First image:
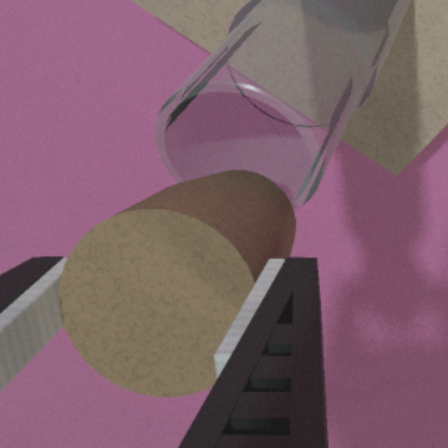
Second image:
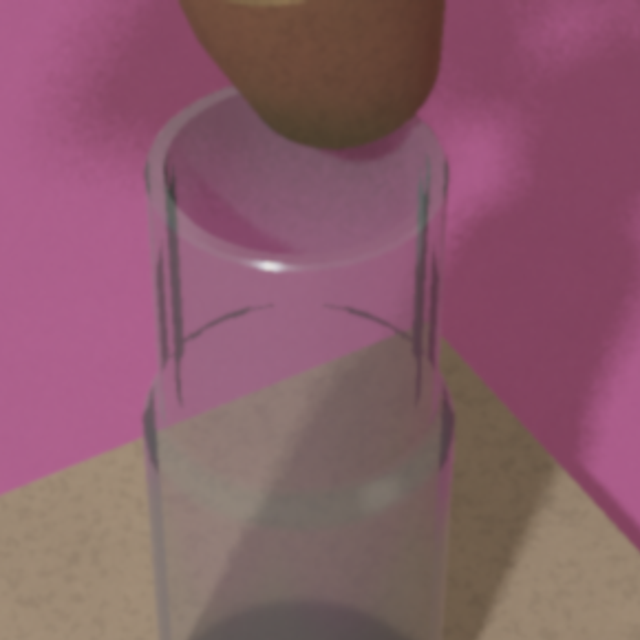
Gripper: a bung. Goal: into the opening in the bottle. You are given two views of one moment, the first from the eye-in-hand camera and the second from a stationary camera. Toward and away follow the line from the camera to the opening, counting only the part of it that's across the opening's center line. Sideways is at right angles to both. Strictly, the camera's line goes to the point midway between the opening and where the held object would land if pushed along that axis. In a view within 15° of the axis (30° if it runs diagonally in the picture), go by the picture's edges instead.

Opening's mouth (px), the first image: [238, 155]
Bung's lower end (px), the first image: [241, 223]
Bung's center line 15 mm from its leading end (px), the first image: [204, 260]
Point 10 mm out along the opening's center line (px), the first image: [212, 193]
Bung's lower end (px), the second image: [342, 64]
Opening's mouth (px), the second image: [297, 166]
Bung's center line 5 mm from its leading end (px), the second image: [333, 35]
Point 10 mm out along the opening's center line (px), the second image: [296, 83]
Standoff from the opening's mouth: 3.8 mm
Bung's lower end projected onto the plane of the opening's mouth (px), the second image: [342, 95]
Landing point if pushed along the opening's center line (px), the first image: [249, 208]
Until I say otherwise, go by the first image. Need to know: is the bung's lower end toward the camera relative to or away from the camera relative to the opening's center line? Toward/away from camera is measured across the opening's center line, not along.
Away
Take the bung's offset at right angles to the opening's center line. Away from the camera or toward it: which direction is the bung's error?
Away from the camera.
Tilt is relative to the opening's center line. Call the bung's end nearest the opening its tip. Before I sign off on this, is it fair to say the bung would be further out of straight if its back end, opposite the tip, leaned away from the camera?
No
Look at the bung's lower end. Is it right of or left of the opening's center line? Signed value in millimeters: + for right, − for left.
6.6
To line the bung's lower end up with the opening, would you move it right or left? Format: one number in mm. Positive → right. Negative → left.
-6.6
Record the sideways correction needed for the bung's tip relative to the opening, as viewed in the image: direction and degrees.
Left, 9°
